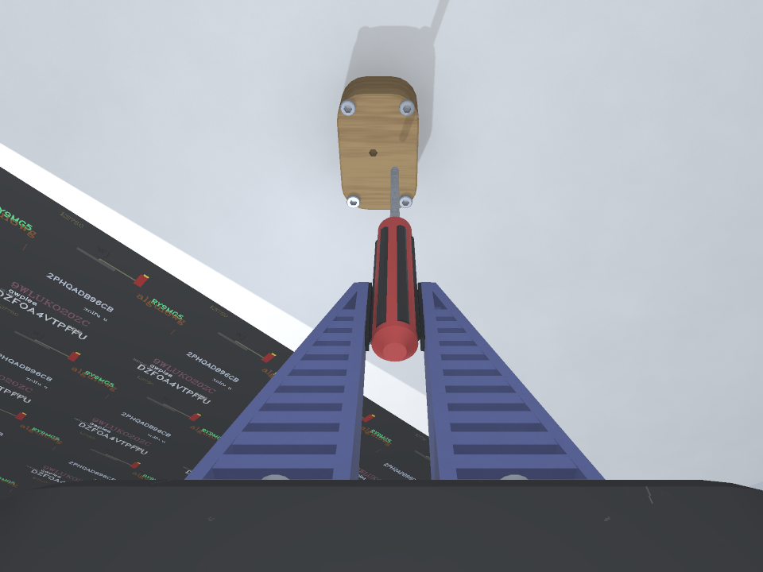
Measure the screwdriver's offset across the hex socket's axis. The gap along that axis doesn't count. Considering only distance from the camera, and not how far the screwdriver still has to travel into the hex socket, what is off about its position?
It is too far from the camera

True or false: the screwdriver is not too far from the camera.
False

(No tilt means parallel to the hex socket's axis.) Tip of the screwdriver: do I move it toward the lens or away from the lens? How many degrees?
Toward the lens, 5°

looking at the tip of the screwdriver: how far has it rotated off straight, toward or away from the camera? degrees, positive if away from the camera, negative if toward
+5°

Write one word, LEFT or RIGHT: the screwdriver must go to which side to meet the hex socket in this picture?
LEFT

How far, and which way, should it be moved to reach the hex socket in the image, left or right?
10.1 mm left
